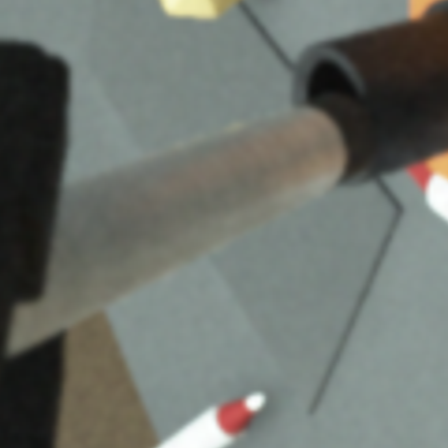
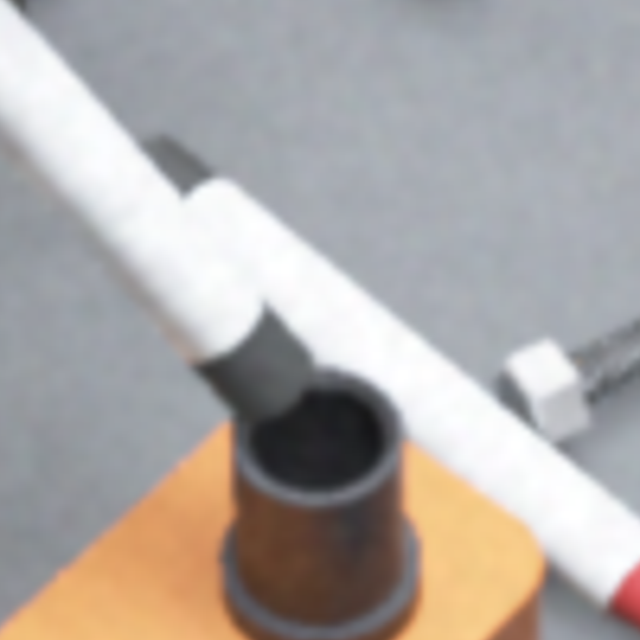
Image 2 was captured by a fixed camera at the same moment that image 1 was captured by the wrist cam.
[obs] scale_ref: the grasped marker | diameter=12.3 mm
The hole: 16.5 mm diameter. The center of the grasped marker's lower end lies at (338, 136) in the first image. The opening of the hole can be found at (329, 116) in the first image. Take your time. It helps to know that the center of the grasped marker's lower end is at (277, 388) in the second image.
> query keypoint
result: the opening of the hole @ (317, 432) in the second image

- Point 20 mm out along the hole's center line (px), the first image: (211, 151)
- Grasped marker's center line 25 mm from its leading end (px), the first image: (260, 169)
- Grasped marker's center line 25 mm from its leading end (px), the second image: (159, 255)
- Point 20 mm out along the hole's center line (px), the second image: (314, 328)
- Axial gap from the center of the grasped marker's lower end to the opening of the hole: 3.1 mm
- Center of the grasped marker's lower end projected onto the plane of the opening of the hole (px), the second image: (278, 404)
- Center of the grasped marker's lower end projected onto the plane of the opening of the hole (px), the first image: (355, 130)

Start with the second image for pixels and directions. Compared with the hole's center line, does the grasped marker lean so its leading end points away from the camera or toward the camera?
Toward

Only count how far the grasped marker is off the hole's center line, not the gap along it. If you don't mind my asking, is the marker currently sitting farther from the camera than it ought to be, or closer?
farther

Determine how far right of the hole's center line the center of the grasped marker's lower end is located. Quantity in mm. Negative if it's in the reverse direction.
-4.7

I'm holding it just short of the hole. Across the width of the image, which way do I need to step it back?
To the right.

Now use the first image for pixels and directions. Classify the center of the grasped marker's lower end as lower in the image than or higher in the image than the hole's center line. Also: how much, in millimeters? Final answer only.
Lower, 3.1 mm
